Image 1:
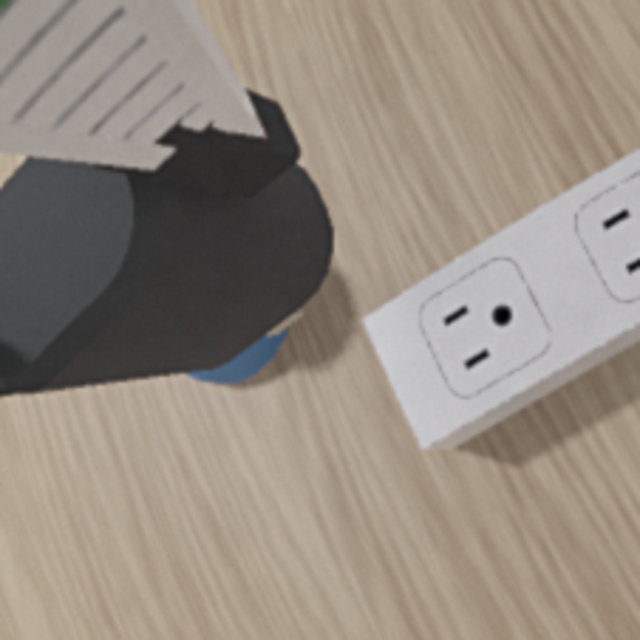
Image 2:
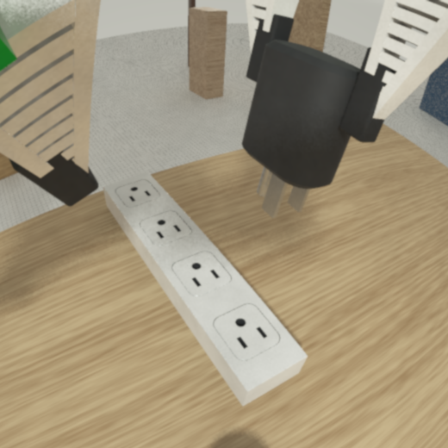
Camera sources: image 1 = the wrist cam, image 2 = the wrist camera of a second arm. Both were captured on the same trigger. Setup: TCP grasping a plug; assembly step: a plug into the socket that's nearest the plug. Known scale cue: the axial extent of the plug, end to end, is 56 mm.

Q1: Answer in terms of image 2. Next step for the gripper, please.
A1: Tilt the plug's back end 7° left and 6° closer to the camera, pivoting on its leading end. Then slide it straight in.

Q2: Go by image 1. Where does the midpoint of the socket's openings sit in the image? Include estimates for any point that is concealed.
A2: [482, 327]

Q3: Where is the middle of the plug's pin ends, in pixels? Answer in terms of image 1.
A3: [295, 268]

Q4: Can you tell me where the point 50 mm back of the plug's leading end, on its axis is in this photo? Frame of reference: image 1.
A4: [73, 253]

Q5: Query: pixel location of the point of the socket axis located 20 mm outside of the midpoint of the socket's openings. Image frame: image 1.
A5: [451, 317]

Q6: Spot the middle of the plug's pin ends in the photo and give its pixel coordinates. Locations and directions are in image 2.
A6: [272, 202]

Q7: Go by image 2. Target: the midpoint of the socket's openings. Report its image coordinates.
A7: [246, 330]

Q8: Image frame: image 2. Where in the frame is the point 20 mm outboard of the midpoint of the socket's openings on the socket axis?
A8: [251, 308]

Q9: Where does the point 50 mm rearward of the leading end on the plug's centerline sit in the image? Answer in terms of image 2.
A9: [314, 72]

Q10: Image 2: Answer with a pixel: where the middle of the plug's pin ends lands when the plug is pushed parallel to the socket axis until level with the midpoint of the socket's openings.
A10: [246, 330]

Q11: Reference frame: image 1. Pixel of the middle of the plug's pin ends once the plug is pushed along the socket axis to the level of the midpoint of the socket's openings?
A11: [483, 327]
